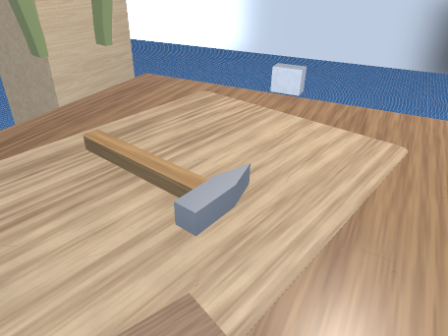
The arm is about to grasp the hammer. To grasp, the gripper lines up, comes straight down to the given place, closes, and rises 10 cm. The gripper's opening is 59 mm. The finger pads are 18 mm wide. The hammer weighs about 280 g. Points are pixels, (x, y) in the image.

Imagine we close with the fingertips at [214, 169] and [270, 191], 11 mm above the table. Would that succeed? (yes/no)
yes
